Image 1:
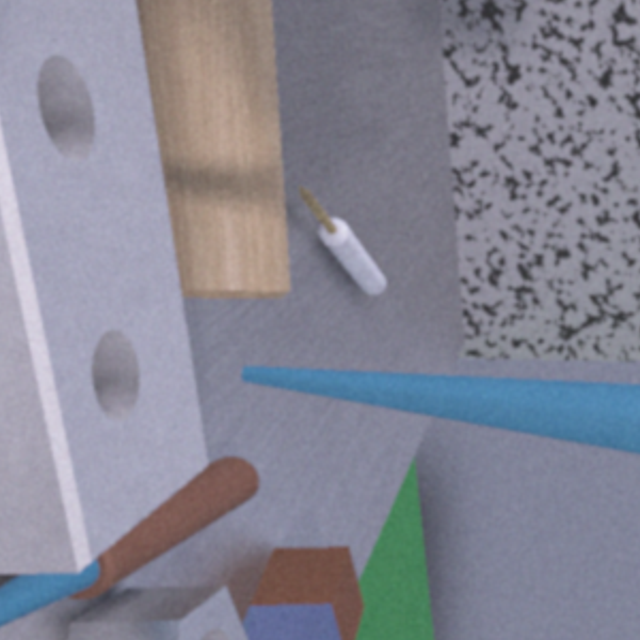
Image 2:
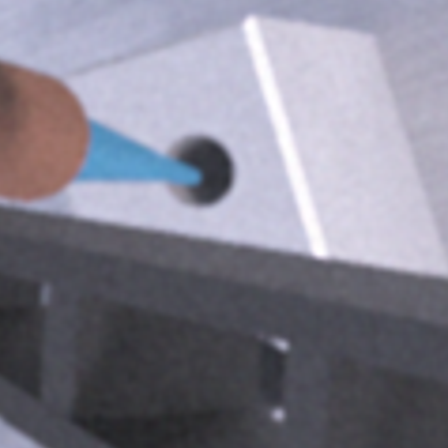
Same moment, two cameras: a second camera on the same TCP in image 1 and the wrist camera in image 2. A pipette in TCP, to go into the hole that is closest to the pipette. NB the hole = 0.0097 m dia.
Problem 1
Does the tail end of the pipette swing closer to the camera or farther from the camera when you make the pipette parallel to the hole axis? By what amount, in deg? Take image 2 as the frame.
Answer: Farther, 2 deg
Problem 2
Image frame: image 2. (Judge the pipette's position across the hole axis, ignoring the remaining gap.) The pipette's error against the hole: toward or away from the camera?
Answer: Toward
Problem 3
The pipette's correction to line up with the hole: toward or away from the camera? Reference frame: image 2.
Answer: Away
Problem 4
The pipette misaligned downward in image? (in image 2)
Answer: Yes
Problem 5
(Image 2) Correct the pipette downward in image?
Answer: No
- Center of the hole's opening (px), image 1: [117, 375]
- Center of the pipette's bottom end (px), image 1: [244, 373]
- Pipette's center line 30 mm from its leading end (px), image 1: [538, 407]
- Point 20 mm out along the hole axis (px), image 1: [317, 378]
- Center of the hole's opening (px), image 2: [197, 170]
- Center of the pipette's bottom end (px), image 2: [192, 176]
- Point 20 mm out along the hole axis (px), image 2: [137, 174]
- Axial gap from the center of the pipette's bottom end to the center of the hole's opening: 14.3 mm
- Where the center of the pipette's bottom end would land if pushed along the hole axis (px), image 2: [233, 174]
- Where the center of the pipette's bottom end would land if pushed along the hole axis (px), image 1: [93, 371]
